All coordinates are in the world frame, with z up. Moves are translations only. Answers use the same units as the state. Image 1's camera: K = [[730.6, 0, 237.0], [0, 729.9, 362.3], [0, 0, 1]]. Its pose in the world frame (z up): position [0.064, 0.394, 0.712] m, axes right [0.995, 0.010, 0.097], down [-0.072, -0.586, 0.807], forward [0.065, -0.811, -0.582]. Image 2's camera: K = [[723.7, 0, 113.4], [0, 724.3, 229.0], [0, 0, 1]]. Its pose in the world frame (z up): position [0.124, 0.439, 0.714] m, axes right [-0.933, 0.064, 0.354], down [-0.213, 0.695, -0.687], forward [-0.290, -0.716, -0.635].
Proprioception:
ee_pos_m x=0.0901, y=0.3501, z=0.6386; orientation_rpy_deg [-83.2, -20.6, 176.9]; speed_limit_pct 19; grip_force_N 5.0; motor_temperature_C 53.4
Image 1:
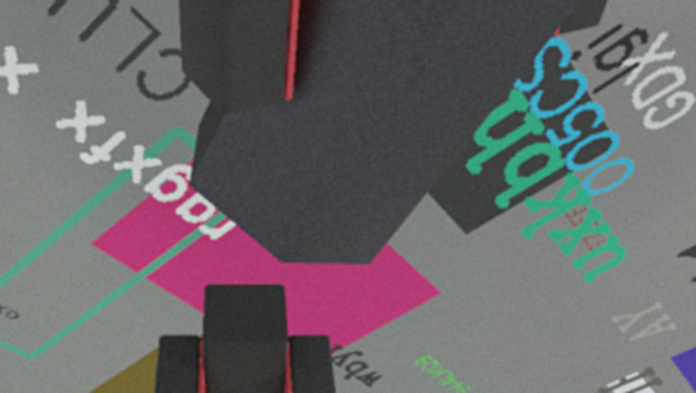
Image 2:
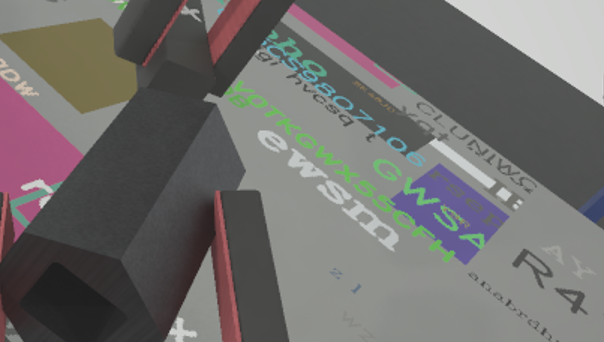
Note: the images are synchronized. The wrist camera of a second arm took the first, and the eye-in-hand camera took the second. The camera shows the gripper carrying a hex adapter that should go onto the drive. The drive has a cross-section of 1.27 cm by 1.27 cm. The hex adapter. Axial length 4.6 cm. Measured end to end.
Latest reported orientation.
[-83.2, -20.6, 176.9]
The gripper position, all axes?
x=0.0901, y=0.3501, z=0.6386
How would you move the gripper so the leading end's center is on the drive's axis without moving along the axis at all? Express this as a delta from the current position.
x=-0.0042, y=-0.0003, z=-0.0029
